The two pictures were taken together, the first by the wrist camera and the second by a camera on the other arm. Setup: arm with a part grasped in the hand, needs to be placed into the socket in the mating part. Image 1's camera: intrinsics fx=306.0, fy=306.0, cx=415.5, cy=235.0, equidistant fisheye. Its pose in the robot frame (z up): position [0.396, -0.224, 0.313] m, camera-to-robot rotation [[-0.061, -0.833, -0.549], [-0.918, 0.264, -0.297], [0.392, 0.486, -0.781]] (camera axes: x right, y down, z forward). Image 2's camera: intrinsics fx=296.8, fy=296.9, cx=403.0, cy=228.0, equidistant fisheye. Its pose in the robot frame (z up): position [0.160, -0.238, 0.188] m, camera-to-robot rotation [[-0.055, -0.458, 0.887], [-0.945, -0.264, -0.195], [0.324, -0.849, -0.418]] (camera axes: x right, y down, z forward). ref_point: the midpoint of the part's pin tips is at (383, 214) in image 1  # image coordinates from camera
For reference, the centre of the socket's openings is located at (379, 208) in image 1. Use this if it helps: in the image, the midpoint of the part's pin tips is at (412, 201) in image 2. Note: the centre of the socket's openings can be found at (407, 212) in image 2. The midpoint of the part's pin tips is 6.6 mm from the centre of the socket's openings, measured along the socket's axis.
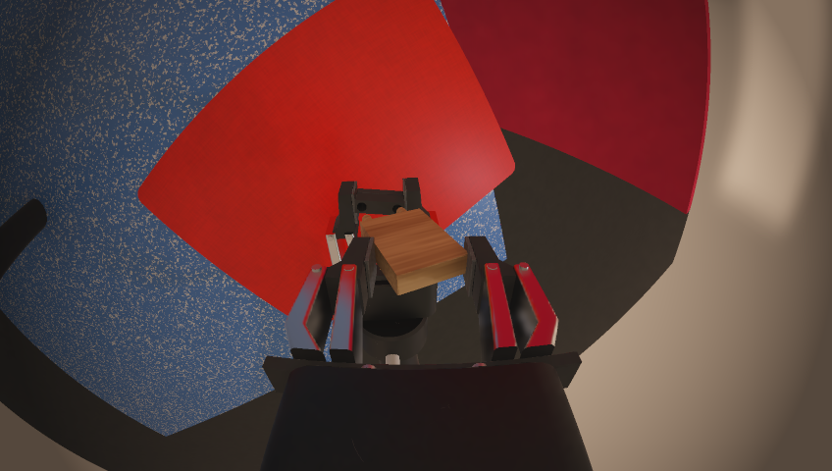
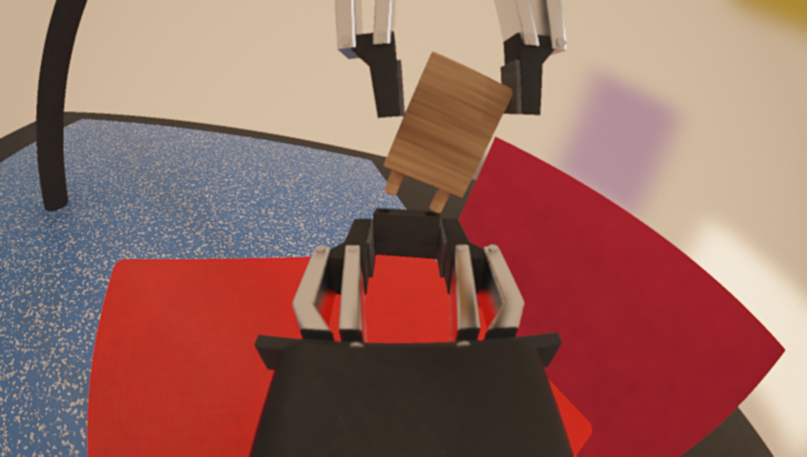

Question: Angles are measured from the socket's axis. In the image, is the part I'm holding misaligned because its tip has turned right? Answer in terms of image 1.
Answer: No

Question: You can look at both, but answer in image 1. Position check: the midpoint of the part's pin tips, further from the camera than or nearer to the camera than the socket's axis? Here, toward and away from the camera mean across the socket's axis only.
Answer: Further

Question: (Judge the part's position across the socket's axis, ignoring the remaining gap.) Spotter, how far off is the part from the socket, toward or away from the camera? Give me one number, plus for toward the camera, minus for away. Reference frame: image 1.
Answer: -1.8 mm

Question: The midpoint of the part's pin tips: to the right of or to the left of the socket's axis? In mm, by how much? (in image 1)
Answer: Right, 2.7 mm

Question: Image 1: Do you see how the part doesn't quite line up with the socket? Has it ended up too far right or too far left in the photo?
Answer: It's ended up too far right.

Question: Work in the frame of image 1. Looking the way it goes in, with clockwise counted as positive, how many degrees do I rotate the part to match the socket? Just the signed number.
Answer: +7

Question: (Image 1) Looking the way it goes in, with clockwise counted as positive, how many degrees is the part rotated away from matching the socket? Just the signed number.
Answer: -7
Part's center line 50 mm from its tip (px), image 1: (417, 253)
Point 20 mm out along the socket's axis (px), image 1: (379, 221)
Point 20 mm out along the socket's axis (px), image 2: (407, 174)
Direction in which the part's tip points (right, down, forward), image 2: [-0.38, 0.83, 0.41]
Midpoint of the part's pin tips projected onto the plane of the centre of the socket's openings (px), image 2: (412, 214)
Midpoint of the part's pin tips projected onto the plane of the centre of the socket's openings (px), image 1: (383, 210)
